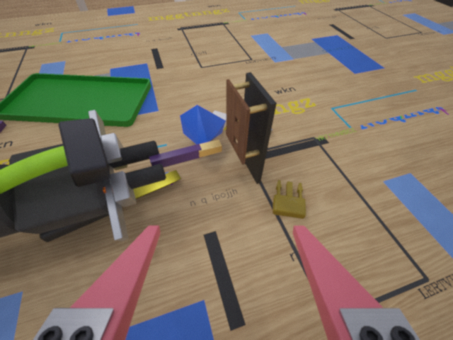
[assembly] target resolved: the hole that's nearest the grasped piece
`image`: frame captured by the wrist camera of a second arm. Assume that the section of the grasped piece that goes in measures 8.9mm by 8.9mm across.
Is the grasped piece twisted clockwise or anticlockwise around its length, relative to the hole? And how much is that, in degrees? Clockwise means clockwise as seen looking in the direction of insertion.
Unclear from this view: somewhere between 35.0 deg clockwise and 15.0 deg anticlockwise. A closer look or another angle would help.

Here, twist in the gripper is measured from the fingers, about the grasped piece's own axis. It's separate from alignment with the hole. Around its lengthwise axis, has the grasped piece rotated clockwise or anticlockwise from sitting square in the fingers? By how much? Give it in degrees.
Can't tell exactly from this view: somewhere between 8.0 deg clockwise and 42.0 deg anticlockwise. I'd look again from closer, or from another side.

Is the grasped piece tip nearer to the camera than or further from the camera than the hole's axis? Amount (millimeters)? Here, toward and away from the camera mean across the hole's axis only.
Can't tell exactly from this view: probably between 6.0 mm nearer and 9.0 mm further. I'd look again from closer, or from another side.

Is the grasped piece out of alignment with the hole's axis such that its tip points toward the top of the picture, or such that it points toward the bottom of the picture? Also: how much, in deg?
down, 0.1 deg
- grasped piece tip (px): (220, 145)
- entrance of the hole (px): (235, 141)
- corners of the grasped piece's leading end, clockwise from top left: (218, 139), (221, 145), (221, 151), (218, 145)
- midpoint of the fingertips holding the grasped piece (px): (161, 159)
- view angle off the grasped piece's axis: 76.7 deg
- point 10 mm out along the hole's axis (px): (225, 144)
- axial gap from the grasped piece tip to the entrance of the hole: 15.5 mm
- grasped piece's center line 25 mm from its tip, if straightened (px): (194, 152)
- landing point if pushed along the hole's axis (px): (235, 141)
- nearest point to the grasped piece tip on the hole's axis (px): (220, 145)
